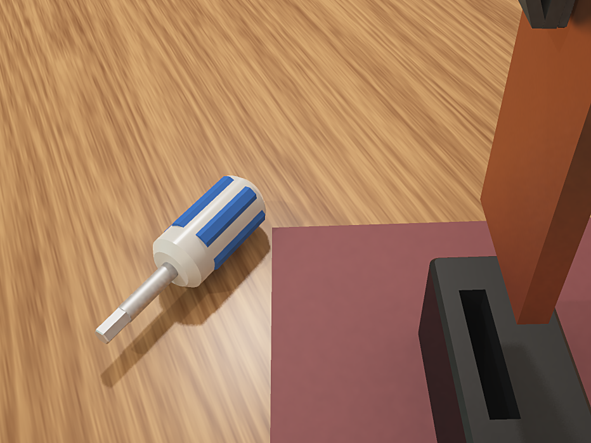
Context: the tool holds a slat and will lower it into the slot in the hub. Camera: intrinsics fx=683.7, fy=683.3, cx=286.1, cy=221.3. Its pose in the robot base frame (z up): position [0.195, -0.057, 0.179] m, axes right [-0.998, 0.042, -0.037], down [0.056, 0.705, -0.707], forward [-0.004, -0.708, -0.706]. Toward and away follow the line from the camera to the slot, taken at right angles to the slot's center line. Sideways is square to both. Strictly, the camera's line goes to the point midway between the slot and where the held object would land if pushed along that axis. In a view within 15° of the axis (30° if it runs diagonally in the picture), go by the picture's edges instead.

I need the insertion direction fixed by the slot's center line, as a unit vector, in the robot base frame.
[0.00, 0.00, -1.00]
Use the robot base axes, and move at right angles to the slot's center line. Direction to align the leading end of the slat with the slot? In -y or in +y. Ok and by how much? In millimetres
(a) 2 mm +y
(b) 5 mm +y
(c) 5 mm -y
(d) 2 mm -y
b
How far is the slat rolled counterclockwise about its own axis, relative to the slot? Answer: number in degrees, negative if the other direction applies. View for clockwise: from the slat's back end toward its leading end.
0
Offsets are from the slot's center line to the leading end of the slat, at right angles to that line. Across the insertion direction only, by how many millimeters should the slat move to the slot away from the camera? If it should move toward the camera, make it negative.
-5 mm
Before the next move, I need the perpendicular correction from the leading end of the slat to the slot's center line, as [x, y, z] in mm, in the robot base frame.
[1.5, 4.7, 0.0]
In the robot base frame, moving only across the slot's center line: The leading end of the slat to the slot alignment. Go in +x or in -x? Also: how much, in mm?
+x, 2 mm
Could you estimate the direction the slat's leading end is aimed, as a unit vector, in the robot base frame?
[0.00, 0.00, -1.00]
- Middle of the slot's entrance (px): [487, 349]
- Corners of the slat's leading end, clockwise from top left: [479, 199], [506, 199], [548, 324], [516, 325]
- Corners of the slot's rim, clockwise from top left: [458, 290], [485, 289], [521, 419], [489, 419]
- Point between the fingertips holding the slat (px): [576, 7]
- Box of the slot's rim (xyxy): [458, 289, 521, 419]
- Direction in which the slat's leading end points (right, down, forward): [0.04, 0.71, 0.71]
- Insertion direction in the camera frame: [0.04, 0.71, 0.71]
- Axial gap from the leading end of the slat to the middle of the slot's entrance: 28 mm
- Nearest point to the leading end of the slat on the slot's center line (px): [509, 273]
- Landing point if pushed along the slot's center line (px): [488, 333]
